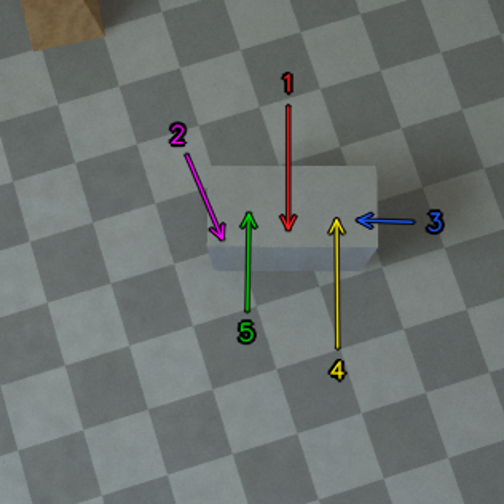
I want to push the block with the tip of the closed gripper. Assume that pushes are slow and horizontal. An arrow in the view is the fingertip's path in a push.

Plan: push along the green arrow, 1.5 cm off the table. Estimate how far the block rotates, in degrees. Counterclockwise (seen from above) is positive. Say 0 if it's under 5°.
-30
